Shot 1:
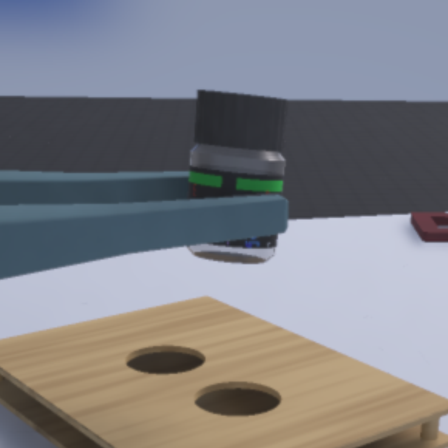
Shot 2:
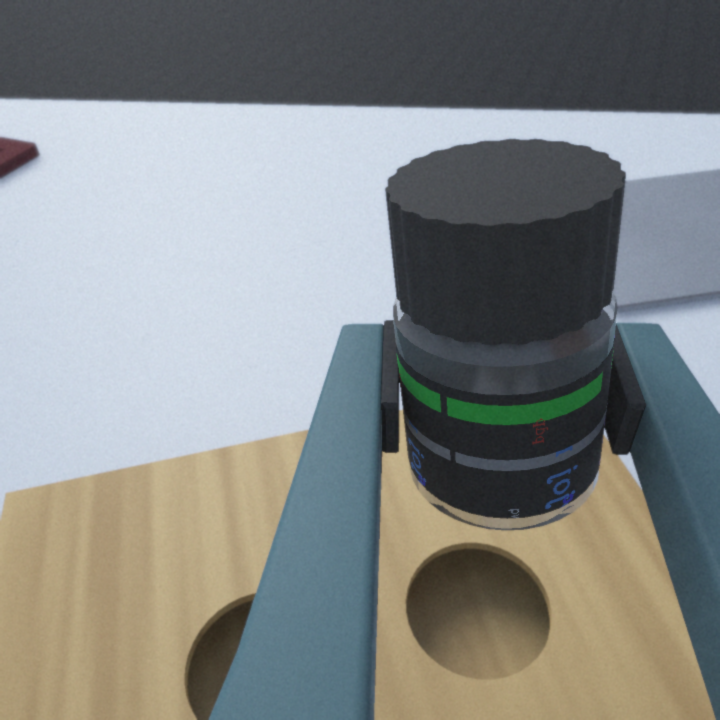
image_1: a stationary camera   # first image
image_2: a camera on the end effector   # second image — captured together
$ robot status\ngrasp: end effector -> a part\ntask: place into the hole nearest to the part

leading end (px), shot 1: (229,257)
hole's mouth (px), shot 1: (237,398)
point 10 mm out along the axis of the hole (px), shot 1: (237,364)
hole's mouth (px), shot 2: (477,605)
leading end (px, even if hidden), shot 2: (501,469)
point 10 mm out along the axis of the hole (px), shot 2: (482,575)
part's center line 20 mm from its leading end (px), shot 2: (501,340)
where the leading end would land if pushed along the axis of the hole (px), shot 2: (478,616)
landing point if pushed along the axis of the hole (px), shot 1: (230,399)
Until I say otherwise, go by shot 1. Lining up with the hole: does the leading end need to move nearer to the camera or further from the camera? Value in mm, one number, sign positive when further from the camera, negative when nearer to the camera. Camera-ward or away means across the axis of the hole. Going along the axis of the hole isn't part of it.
1
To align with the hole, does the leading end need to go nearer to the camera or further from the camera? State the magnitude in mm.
1 mm further
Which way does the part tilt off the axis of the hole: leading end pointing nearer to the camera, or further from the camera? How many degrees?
7 degrees nearer
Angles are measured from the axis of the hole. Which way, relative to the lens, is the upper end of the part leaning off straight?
Away from the lens
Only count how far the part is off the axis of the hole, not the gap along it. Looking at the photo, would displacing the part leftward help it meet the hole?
No
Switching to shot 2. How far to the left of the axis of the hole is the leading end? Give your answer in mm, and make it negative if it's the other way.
0
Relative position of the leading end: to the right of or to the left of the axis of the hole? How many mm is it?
0 mm
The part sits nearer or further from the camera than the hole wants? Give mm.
Nearer, 2 mm.
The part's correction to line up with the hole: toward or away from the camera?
Away
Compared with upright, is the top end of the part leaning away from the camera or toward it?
away
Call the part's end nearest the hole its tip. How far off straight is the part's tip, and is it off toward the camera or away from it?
6°, toward the camera
